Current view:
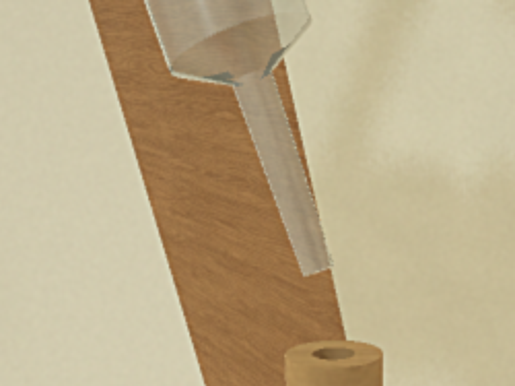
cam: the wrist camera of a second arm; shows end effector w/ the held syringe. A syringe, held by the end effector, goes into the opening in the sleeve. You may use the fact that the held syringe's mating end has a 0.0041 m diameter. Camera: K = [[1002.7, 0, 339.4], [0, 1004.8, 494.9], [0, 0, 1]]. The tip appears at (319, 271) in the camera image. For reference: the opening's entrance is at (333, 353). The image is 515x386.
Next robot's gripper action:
Tilt the syringe's tail end 18° to the right and 14° nearer to the camera, pivoting on its tip. Shift the syringe 1 mm to the right and 1 mm nearer to the camera. Then guide it straight in.
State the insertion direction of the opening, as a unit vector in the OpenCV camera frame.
[0.02, 0.91, 0.41]
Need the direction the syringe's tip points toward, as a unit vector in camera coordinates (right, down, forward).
[0.33, 0.93, 0.17]
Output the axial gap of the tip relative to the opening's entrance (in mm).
8 mm
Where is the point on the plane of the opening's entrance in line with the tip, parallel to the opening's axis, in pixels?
(321, 350)
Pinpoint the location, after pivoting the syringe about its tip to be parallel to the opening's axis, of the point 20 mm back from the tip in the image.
(312, 55)
